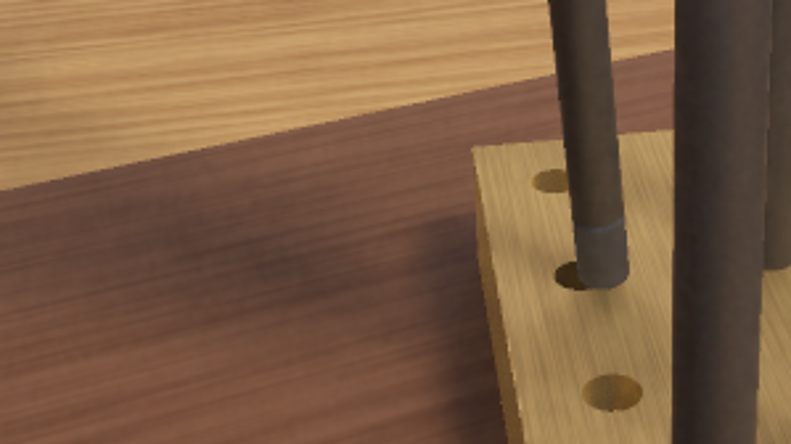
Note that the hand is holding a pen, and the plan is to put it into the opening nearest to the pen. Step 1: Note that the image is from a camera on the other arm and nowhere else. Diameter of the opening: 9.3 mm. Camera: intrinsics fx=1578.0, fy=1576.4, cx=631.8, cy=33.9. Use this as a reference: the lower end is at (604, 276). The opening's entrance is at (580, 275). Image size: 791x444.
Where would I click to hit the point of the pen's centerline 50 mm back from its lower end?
(579, 26)
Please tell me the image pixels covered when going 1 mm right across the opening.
5.9
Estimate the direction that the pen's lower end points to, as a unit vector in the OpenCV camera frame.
[0.07, 0.85, 0.53]
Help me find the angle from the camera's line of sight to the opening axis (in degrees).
57 degrees
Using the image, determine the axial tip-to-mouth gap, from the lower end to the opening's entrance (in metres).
0.0007 m
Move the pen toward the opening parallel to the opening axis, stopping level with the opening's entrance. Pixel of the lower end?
(604, 279)
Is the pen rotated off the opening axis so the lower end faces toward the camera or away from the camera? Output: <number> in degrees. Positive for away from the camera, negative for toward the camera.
8
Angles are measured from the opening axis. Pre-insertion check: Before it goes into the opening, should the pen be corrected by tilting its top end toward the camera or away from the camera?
Its top end should be tilted 8° away from the camera.
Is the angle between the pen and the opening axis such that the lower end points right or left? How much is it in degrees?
right, 4 degrees
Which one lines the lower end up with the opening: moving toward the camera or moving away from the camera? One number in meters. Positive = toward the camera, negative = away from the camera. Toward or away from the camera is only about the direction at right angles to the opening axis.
-0.0016
